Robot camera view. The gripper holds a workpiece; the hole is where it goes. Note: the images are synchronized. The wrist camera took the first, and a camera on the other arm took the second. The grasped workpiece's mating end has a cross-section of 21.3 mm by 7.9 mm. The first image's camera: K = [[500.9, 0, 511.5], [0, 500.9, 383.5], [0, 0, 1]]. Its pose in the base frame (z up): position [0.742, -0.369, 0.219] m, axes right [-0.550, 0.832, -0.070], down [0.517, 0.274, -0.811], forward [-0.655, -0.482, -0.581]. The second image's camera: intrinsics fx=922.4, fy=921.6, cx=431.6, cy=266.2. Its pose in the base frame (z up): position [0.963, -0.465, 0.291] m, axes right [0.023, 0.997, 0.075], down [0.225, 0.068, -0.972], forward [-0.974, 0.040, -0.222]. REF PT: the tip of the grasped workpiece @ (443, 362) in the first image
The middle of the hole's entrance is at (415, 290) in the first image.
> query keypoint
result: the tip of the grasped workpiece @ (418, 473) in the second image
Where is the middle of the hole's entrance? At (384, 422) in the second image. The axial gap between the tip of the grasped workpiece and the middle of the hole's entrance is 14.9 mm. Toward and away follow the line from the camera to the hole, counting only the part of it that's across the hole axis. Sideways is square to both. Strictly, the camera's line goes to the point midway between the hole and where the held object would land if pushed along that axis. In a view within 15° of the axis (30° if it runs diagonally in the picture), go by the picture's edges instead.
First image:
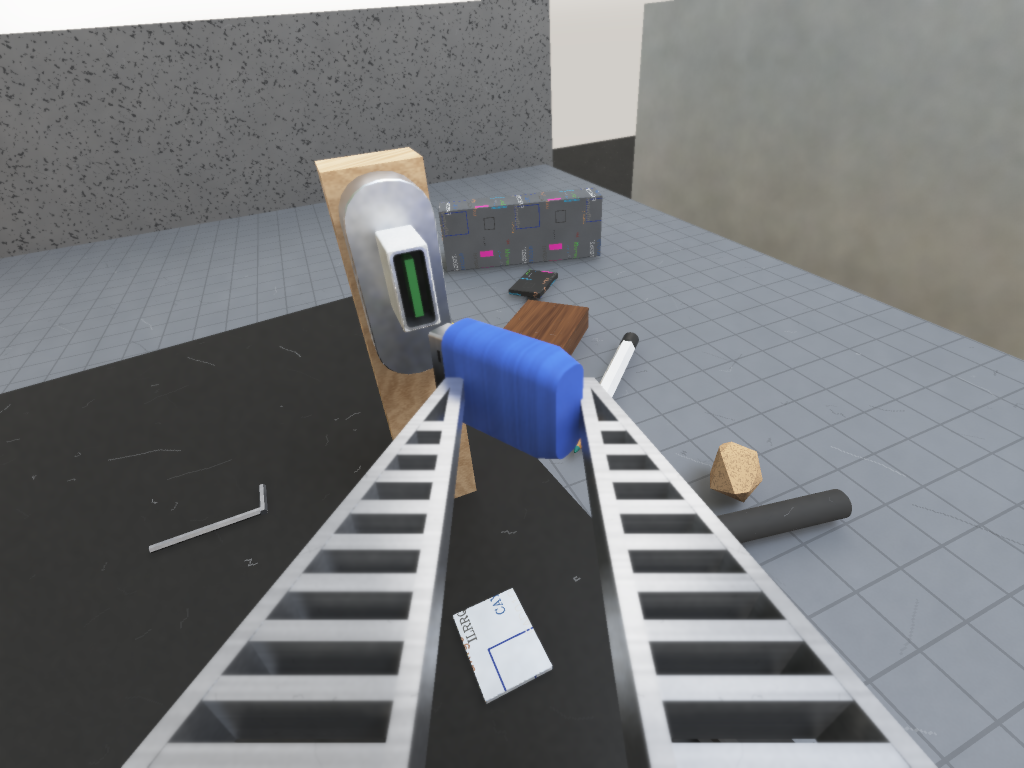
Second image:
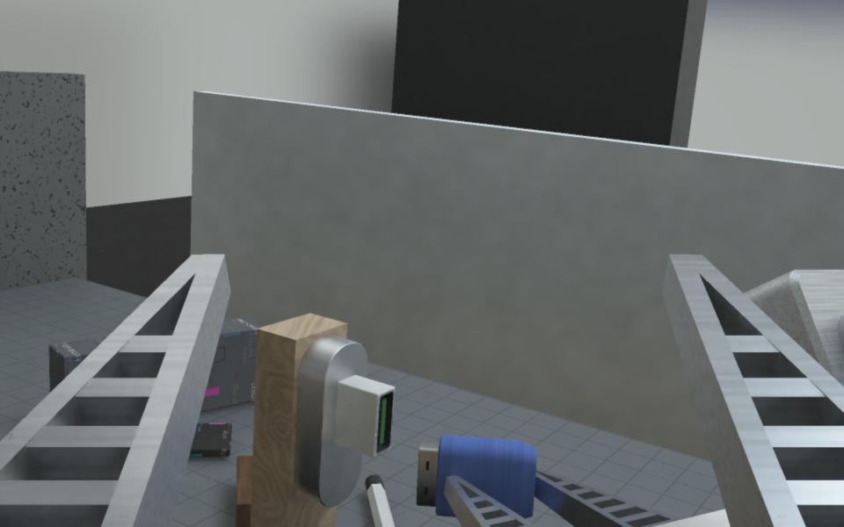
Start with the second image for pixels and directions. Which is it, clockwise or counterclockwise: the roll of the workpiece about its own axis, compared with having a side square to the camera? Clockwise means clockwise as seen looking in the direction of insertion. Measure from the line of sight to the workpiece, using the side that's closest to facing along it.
Counterclockwise

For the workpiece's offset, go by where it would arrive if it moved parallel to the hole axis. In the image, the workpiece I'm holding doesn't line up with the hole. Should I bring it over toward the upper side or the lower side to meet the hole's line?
upper

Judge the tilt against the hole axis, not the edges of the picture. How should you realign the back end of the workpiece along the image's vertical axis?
Tilt it down

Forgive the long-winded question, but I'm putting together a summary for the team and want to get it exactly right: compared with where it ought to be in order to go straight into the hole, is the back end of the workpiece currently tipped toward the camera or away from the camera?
Away

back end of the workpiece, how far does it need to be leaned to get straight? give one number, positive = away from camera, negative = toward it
-24.8°

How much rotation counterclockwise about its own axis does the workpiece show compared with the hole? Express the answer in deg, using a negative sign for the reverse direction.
-3.7

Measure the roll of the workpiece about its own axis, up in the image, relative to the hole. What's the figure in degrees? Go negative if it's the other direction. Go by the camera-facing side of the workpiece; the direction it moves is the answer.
3.7

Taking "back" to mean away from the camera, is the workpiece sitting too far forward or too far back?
too far back

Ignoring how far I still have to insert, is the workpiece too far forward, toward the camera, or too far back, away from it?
It's too far back.

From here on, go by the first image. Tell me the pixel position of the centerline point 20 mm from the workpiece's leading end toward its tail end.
(498, 384)

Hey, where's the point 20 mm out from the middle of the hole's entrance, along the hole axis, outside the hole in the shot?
(434, 320)

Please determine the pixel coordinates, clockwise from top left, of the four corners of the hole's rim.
(391, 255), (423, 248), (436, 321), (407, 328)

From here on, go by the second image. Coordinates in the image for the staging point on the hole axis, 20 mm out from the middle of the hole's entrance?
(431, 437)

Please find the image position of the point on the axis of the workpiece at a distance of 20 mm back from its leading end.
(474, 477)

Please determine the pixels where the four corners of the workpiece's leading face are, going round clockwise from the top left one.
(420, 441), (417, 497), (415, 506), (418, 448)

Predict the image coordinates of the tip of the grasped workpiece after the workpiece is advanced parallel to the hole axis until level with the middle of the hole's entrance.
(384, 461)

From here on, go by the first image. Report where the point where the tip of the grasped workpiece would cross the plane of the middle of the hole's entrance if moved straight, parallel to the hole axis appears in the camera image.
(429, 337)

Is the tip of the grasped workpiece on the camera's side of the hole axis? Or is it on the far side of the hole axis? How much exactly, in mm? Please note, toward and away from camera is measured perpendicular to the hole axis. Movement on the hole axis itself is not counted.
15.4 mm to the far side

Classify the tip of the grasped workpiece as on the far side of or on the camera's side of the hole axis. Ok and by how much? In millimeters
15.4 mm to the far side
